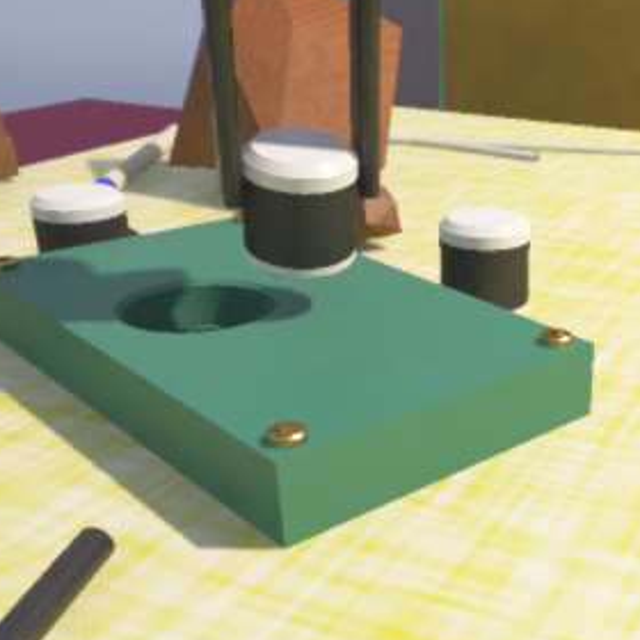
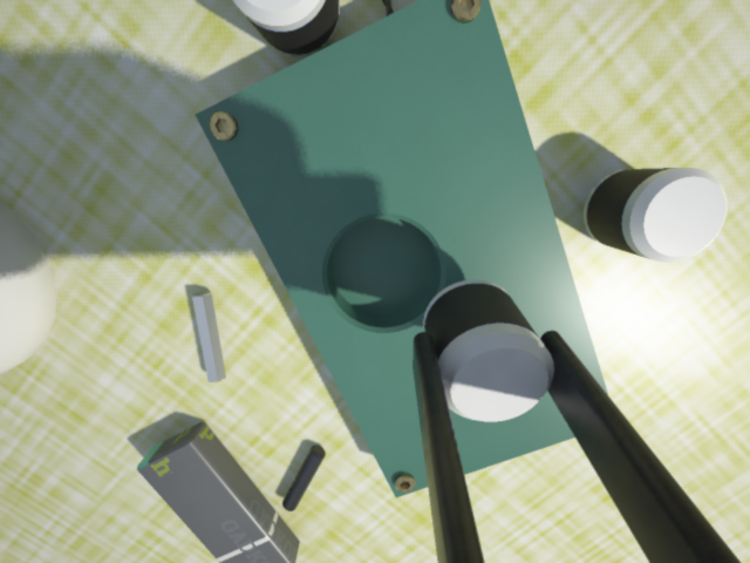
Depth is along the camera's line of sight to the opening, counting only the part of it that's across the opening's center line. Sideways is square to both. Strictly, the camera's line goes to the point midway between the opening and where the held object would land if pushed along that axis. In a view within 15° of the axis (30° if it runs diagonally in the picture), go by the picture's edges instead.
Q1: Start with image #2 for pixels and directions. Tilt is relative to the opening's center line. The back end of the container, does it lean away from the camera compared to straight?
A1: Yes
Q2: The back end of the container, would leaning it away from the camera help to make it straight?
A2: No
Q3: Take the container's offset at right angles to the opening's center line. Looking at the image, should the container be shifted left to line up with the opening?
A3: Yes
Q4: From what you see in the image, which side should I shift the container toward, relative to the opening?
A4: The left
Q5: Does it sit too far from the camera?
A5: Yes.
